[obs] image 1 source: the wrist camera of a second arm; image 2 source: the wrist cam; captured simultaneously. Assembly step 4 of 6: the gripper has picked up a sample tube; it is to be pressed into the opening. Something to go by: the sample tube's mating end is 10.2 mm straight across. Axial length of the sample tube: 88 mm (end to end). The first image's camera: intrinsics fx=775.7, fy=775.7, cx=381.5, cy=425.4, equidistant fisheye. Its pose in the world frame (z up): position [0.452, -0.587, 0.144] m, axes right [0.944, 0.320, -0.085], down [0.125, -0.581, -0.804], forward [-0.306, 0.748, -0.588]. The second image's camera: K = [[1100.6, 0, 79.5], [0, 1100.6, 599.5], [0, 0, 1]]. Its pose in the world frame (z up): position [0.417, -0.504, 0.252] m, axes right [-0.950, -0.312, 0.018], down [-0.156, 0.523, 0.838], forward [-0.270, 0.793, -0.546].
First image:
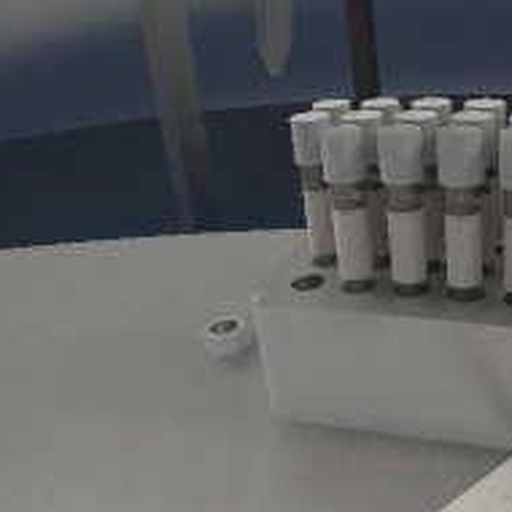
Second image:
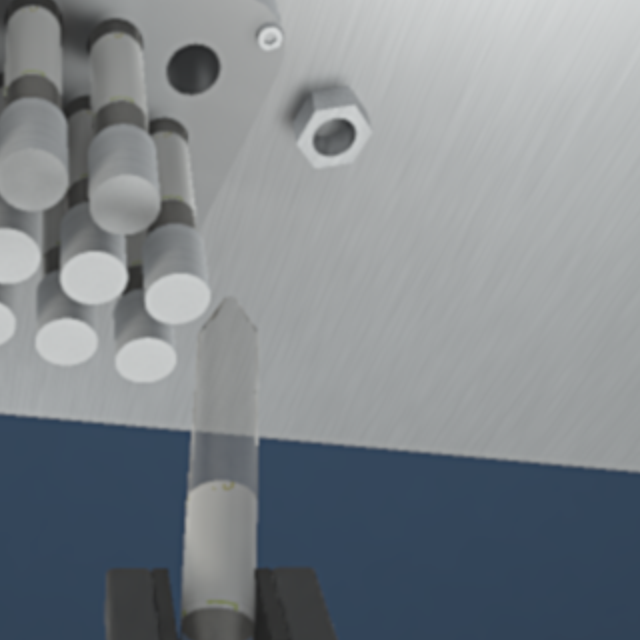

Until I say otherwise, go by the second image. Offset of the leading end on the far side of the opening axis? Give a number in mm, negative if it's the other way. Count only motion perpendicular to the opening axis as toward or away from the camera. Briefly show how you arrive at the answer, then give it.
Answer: The second image: leading end at [229, 301], opening at [193, 70]
The first image: leading end at [274, 75], opening at [308, 282]
Let g be the gap along the axis, d the offset away from the second image's camera, and s the offset to the right in the second image
s ≈ 1.1 mm
In the second image it looks 36.4 mm out along the axis: 0.53 g + 0.85 d = 36.4
In the first image it looks 60.4 mm out along the axis: 0.91 g + 0.42 d - 0.02 s = 60.4
Solving: g = 65.5 mm, d = 2.0 mm
So: 2.0

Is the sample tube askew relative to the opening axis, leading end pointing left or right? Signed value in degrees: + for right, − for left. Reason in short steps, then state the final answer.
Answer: Leading end at [229, 301]
50 mm back along its center line: [220, 537]
If it were straight, that would be at [261, 538]
The difference has a component of 40.1 px left
At about 6.94 px/mm, that's 40.1 / 6.94 = 5.8 mm
Its back end leans asin(5.8 / 50) = 7° that way, so its leading end points right
So: 7

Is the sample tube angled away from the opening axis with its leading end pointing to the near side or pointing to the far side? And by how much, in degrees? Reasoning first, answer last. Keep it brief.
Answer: Leading end at [229, 301]
50 mm back along its center line: [220, 537]
If it were straight, that would be at [261, 538]
The difference has a component of 5.1 px to the near side
At about 4.0 px/mm, that's 5.1 / 4.0 = 1.3 mm
Its back end leans asin(1.3 / 50) = 1° that way, so its leading end points to the far side
So: far side, 1°
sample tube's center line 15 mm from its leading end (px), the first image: [274, 24]
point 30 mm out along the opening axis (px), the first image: [295, 192]
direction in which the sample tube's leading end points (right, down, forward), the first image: [-0.03, 0.81, 0.59]
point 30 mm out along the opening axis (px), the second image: [205, 162]
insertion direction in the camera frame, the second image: [-0.02, -0.84, 0.55]
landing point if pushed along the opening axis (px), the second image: [200, 79]
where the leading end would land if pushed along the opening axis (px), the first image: [303, 280]
